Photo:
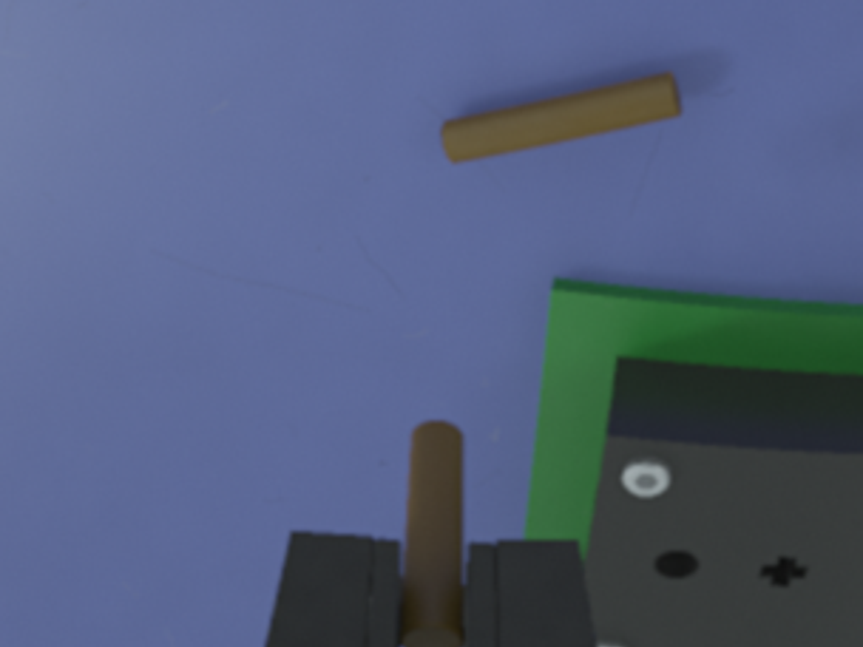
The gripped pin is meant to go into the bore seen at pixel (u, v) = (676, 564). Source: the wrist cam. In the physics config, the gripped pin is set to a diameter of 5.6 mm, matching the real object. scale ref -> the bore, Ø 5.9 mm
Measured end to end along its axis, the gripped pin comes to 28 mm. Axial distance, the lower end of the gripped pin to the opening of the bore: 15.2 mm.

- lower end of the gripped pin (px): (437, 436)
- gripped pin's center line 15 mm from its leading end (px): (434, 538)
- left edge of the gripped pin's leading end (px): (410, 435)
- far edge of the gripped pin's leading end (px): (436, 455)
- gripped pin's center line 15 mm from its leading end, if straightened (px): (405, 536)
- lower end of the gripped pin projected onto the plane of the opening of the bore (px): (464, 351)

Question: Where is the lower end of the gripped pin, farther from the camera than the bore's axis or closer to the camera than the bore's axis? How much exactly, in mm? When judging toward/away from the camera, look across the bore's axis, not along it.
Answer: 32.1 mm closer

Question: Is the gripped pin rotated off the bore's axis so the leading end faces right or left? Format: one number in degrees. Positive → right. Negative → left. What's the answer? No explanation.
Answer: -11
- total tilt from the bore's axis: 11°
